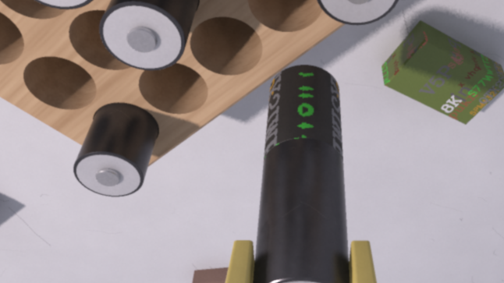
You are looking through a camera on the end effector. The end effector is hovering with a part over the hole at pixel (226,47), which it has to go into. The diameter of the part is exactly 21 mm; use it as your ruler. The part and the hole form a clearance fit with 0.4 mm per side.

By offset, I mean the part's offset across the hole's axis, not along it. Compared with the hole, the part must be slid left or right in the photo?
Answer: Left
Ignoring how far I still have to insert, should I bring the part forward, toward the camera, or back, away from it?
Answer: I should bring it forward.
